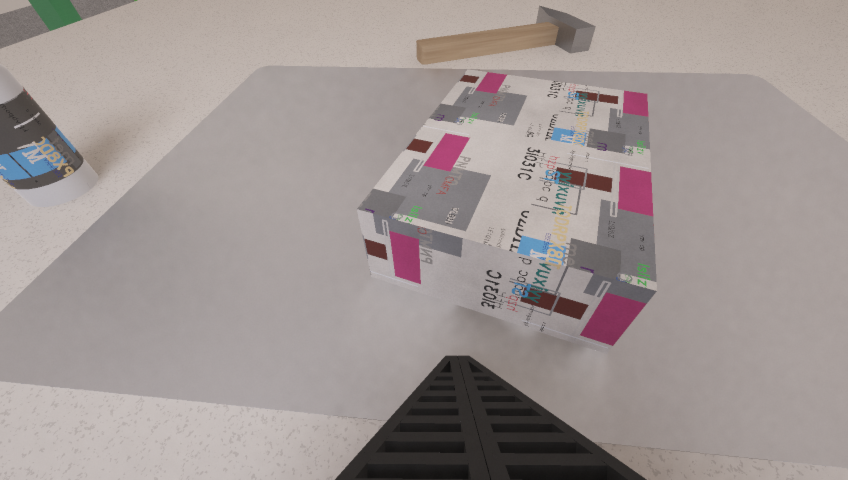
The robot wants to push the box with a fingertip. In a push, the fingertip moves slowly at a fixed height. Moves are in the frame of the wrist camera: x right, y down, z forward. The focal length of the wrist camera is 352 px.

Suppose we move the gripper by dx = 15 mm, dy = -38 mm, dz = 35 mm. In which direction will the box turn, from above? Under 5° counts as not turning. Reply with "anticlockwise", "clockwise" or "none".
none
